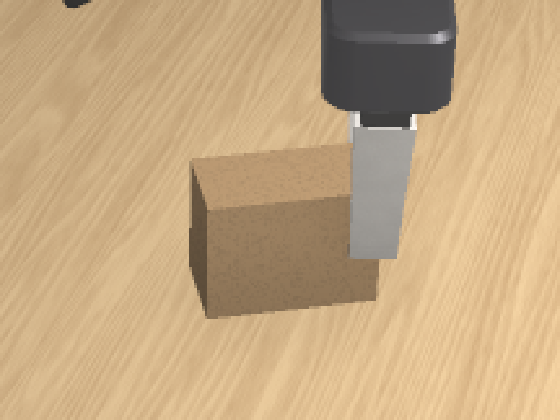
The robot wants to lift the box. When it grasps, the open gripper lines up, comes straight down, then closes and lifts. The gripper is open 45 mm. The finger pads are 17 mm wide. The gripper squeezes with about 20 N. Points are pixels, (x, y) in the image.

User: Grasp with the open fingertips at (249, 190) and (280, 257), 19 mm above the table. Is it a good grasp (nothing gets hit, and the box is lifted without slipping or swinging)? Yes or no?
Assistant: No
